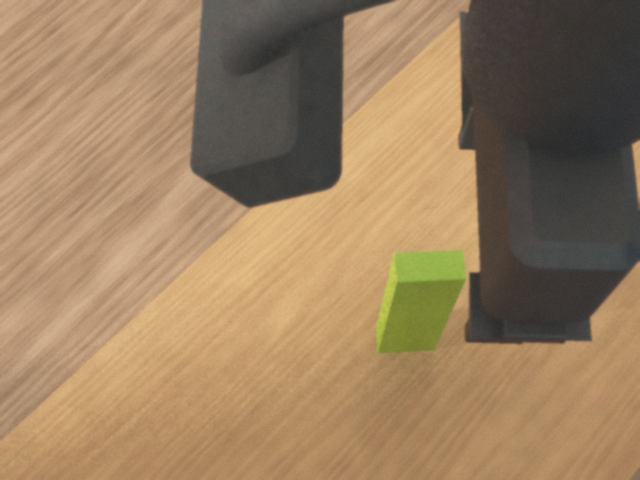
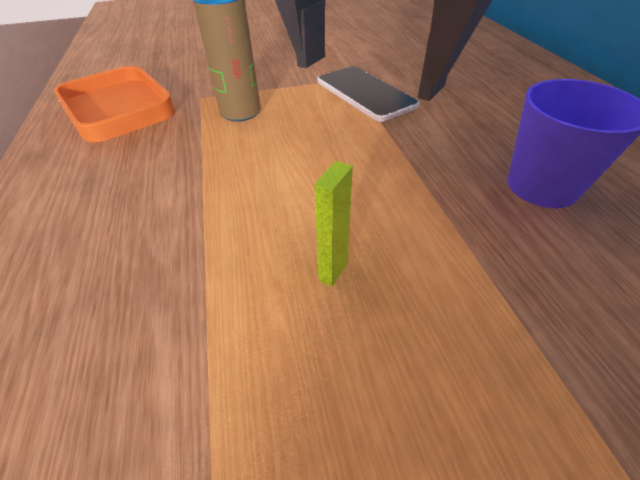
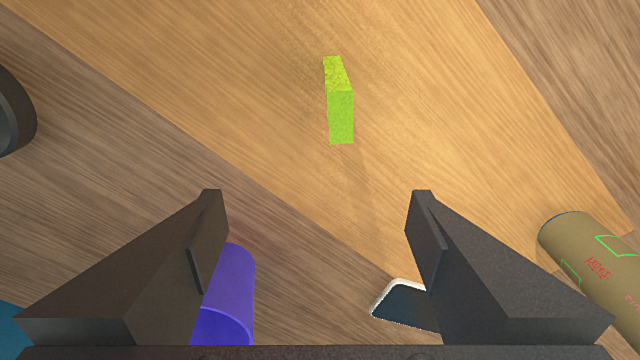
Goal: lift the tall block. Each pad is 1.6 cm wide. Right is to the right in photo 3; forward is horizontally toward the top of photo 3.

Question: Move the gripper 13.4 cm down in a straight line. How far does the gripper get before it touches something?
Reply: About 10.9 cm
